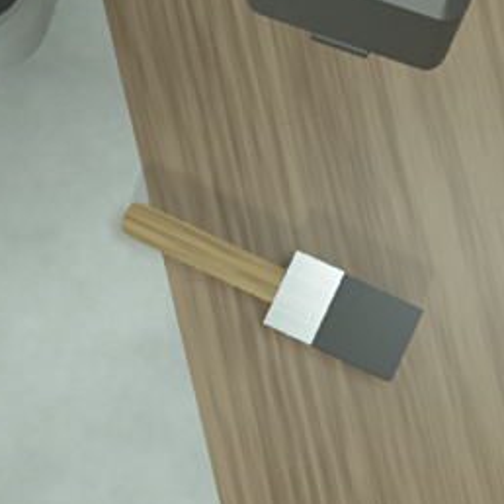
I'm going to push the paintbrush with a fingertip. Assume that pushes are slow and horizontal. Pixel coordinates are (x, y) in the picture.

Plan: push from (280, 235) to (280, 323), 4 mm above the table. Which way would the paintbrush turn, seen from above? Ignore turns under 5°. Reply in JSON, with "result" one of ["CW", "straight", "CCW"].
{"result": "CCW"}
